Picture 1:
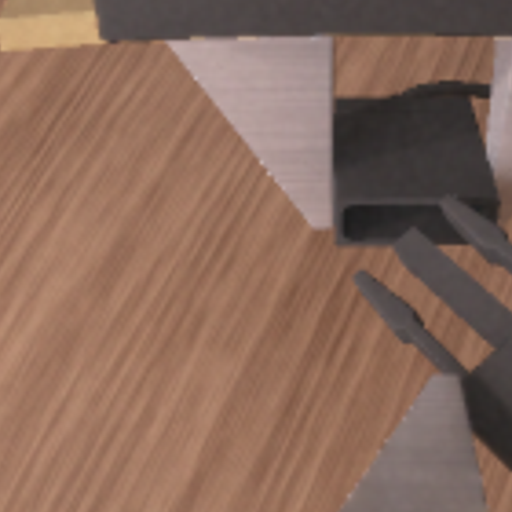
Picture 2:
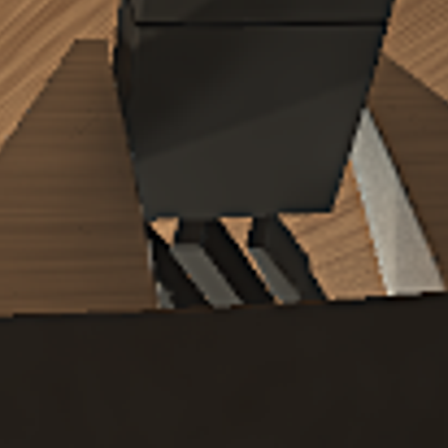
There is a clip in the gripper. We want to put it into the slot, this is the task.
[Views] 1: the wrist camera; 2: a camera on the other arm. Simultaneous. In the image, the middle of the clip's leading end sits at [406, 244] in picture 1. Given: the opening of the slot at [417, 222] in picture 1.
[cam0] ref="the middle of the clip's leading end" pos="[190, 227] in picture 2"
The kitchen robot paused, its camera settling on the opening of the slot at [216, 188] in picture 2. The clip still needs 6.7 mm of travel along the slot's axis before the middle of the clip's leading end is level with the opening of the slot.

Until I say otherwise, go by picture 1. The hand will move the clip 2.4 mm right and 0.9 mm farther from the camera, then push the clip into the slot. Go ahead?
No. Swing the clip's tail end 31.3 deg left and 8.1 deg closer to the camera, pivoting on its tip. Twist it 26.1 deg clockwise, as seen from its tail end. Then make that move, and push it straight in.
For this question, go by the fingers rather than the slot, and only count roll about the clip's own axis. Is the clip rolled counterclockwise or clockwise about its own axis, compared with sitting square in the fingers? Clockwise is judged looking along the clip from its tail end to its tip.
counterclockwise
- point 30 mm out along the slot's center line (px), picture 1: [436, 341]
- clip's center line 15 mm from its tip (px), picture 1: [463, 295]
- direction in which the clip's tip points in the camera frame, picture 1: [-0.55, -0.60, 0.57]
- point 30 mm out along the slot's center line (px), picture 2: [182, 334]
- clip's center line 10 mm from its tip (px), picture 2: [219, 267]
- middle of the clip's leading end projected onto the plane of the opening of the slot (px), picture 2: [197, 191]
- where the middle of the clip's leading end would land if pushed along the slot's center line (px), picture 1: [402, 220]
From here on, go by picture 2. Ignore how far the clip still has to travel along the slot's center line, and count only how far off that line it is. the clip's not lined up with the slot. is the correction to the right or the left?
to the right
